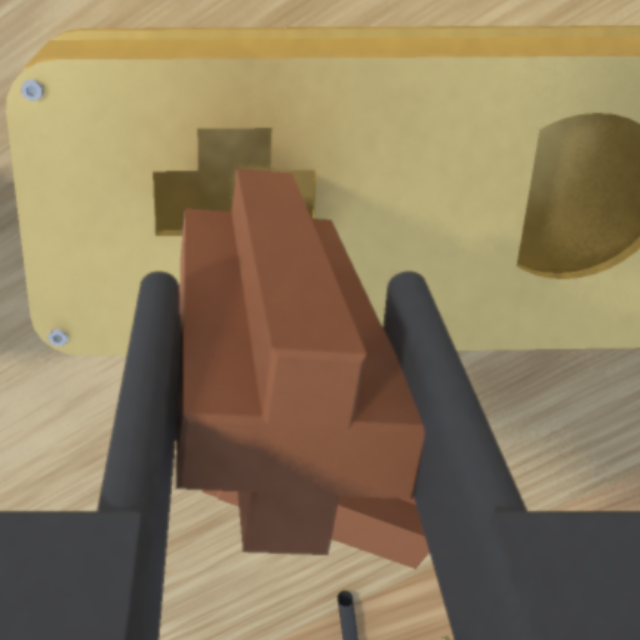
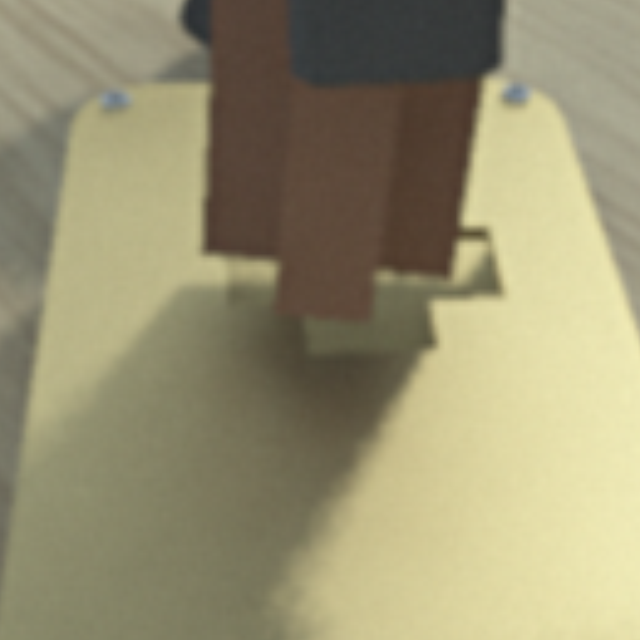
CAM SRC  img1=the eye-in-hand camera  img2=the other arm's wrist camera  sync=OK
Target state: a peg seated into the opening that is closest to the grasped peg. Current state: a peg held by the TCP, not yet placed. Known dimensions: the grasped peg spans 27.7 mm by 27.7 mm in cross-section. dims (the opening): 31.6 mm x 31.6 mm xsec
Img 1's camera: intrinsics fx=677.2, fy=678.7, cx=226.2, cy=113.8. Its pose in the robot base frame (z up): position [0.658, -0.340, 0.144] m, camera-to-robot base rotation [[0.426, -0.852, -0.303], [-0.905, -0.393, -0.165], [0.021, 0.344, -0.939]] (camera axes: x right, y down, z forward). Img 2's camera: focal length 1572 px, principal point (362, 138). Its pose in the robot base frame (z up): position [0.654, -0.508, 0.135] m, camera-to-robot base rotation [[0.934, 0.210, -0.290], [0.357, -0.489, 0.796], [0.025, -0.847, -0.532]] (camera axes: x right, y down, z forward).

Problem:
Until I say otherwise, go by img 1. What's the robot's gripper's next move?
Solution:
Swing the peg's rear end 2° to the left and 4° away from the viewer, pivoting on its tip. Roll it 6° anticlockwise, as seen from its rear end. Move the peg 3.4 mm to the left and 4.5 mm toward the viewer. Then push it straight in.
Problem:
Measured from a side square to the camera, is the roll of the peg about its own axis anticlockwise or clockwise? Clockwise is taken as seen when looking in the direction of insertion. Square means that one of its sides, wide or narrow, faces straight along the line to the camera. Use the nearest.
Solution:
Clockwise
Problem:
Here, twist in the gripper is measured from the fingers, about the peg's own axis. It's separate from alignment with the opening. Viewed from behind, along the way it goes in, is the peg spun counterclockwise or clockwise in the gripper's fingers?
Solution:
clockwise
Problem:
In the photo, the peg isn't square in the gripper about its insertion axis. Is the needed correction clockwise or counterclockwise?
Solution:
Counterclockwise
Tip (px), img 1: (255, 237)
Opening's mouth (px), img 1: (234, 203)
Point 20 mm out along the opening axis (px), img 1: (238, 259)
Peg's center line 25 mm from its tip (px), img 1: (270, 311)
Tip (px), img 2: (329, 242)
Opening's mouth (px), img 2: (362, 264)
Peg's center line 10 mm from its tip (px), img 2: (336, 169)
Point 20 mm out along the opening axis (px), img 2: (367, 117)
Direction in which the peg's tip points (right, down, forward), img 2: [-0.10, 0.83, 0.55]
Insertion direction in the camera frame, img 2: [-0.02, 0.85, 0.53]
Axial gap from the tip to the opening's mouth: 5.9 mm
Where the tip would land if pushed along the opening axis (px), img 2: (328, 284)
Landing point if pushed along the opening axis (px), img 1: (253, 222)
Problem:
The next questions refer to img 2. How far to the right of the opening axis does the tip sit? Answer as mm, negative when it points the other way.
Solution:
-3.9
